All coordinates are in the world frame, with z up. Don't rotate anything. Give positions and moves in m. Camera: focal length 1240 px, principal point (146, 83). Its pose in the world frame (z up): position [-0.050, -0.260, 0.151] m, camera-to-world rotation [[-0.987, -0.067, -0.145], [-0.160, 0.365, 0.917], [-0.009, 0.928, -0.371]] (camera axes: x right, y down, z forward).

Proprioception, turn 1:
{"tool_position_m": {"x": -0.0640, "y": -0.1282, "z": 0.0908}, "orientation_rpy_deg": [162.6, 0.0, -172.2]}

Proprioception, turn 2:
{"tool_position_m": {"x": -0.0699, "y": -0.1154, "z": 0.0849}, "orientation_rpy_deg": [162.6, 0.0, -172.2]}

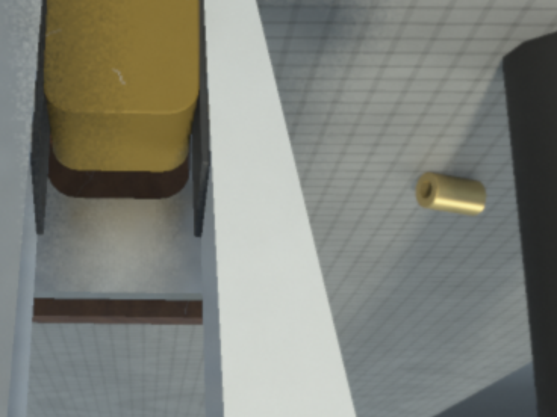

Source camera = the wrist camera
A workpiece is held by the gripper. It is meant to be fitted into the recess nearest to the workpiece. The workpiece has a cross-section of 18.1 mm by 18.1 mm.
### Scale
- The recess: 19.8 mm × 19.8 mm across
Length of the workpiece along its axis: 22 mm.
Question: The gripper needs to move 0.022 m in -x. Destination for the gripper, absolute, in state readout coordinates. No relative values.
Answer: {"x": -0.0919, "y": -0.1154, "z": 0.0849}

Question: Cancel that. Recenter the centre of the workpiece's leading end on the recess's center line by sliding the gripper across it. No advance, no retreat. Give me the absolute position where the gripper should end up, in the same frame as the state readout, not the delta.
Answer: {"x": -0.0696, "y": -0.1154, "z": 0.0857}
